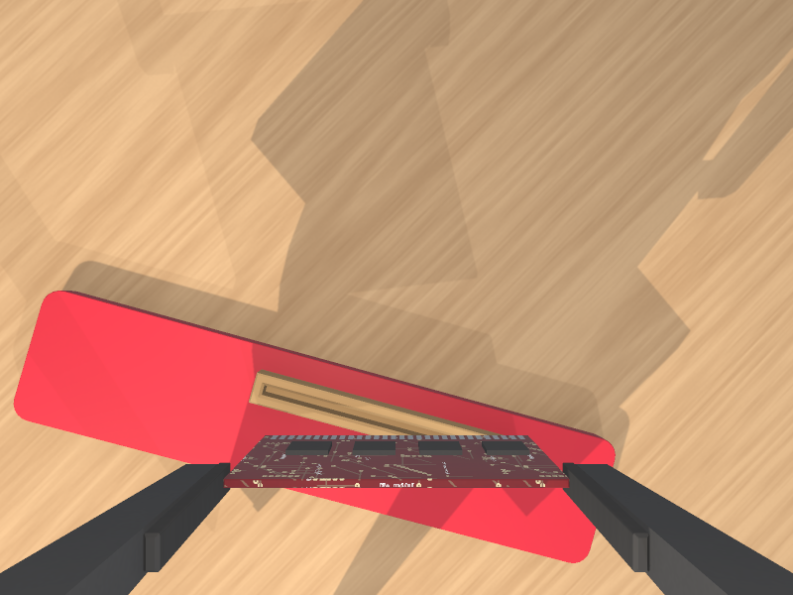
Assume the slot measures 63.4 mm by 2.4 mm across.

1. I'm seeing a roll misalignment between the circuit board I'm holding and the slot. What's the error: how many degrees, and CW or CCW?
16° CCW
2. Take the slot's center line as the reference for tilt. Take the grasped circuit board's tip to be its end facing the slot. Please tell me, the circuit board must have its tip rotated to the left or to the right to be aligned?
To the left.
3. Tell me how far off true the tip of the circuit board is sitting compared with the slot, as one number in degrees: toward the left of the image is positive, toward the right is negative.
-3°
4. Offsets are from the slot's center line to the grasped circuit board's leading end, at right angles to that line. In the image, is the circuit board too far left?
No
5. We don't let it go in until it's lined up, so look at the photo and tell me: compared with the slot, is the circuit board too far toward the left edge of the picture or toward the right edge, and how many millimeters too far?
Toward the right edge, 2 mm
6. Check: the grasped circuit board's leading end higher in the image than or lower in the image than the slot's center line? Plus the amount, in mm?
2 mm lower
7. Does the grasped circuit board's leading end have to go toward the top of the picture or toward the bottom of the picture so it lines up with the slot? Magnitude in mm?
2 mm up
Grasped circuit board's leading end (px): [396, 438]
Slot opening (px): [388, 424]
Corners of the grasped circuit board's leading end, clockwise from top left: [269, 435], [523, 435], [523, 441], [269, 441]
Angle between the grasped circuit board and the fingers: 0°
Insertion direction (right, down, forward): [-0.06, 0.00, 1.00]
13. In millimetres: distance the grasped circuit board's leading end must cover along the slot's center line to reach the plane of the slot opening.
Unclear from nearly end-on: probably 2 to 17 mm. A side view would help.
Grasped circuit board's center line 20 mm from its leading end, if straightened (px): [401, 462]
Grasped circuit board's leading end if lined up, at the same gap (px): [389, 428]
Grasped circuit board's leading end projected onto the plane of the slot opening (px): [395, 434]
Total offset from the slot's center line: 3 mm
